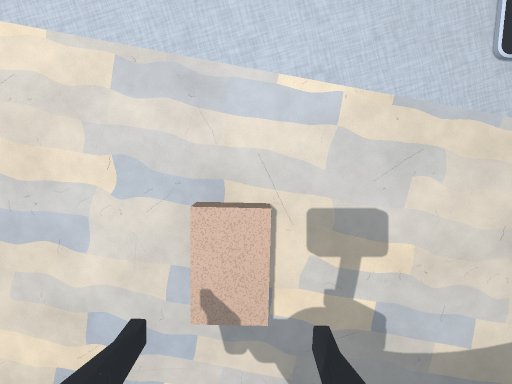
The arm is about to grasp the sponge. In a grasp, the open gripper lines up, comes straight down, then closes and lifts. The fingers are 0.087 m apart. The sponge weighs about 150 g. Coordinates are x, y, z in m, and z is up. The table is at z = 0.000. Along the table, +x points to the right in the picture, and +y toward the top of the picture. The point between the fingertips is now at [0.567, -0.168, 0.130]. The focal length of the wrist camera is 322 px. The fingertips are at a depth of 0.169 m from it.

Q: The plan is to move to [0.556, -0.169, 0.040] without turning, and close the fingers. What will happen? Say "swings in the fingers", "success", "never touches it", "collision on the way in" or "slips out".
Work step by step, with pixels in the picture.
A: Open fingertips: [171, 272] and [279, 276]
Their height above the table: 0.040 m
Way in: clear.
Between the pads: nothing. They close 0.012 m short of it.
Answer: never touches it

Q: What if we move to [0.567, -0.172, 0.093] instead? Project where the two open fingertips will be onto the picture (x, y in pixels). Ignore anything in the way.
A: [166, 306] and [302, 311]

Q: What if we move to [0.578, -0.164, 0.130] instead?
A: [167, 324] and [333, 331]

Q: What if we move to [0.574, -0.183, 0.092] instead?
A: [178, 322] and [313, 327]

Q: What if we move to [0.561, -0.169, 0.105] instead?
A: [150, 311] and [295, 317]

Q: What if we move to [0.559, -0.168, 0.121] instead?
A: [139, 322] and [296, 328]

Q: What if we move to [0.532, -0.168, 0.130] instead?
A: [79, 331] and [245, 337]

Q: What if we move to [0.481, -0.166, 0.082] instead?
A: [42, 290] and [172, 295]
